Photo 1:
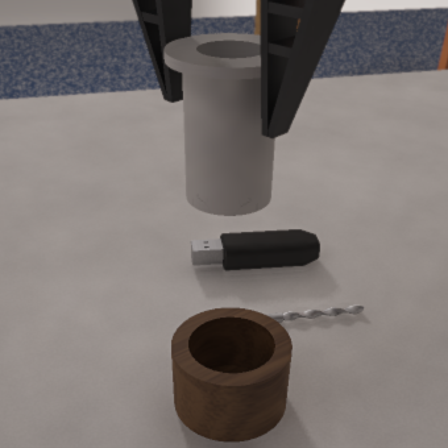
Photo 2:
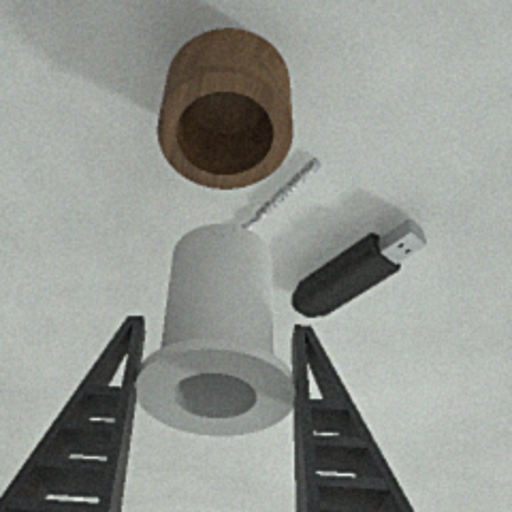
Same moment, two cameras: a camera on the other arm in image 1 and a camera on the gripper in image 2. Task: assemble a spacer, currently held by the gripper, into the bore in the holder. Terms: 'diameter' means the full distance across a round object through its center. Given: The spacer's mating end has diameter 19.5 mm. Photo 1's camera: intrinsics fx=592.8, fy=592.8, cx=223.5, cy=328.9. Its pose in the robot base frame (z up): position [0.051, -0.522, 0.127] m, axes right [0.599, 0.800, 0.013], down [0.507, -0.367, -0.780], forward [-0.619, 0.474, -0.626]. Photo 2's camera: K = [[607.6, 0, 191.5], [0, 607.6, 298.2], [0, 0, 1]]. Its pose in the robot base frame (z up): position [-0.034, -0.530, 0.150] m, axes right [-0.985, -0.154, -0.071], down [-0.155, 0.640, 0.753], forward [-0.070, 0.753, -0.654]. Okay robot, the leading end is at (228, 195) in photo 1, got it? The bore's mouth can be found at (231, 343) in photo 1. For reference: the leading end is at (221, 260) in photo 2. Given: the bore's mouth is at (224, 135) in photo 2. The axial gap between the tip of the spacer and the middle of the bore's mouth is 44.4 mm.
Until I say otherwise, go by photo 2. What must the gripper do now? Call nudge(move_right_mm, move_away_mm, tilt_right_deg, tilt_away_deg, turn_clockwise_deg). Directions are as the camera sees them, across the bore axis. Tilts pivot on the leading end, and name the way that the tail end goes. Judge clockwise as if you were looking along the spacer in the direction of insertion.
nudge(-1.0, 1.3, 0, 0, 0)
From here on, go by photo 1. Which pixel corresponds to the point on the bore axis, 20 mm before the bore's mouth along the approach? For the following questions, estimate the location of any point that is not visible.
(233, 283)
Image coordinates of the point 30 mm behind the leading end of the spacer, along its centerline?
(231, 55)
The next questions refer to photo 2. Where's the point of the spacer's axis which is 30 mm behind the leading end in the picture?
(214, 390)
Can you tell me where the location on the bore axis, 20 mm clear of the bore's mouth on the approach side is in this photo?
(221, 187)
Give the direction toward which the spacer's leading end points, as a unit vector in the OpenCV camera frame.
[0.07, -0.75, 0.65]
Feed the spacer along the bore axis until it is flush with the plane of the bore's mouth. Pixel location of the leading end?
(228, 131)
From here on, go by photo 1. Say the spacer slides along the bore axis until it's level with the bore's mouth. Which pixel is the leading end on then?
(225, 344)
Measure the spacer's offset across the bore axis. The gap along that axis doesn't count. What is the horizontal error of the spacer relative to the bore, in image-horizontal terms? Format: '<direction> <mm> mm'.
left 1.6 mm
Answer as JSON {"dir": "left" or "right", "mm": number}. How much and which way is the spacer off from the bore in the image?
{"dir": "left", "mm": 1.6}
